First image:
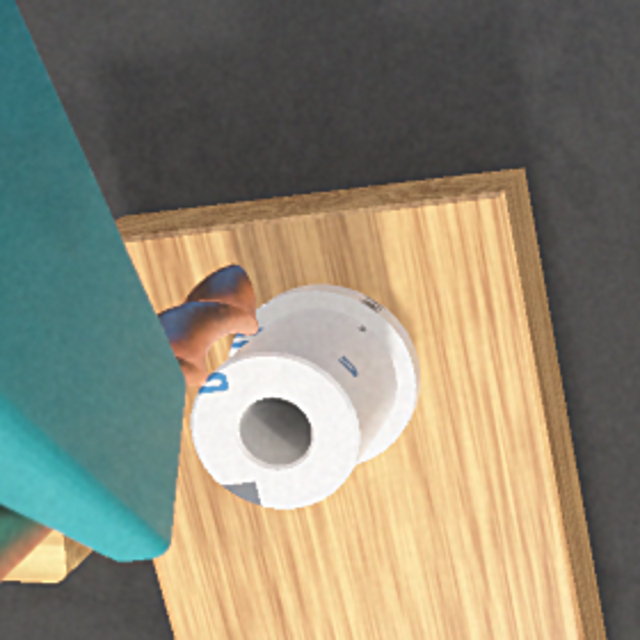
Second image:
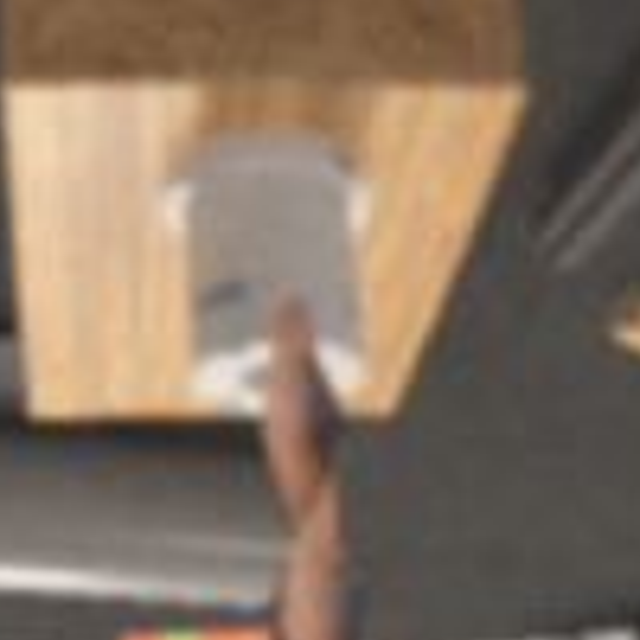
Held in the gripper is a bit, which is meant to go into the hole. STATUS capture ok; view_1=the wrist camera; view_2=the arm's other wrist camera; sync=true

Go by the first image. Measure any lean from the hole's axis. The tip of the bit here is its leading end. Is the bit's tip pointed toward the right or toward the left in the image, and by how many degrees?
Toward the left, 3°
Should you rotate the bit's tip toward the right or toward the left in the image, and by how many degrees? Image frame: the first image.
Toward the right, 3°
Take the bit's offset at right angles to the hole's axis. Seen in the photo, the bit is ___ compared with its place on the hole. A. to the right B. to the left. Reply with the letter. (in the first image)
B
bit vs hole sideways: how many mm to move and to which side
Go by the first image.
2 mm, right
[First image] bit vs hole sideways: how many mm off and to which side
2 mm, left
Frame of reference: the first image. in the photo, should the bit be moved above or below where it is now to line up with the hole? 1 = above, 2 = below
2
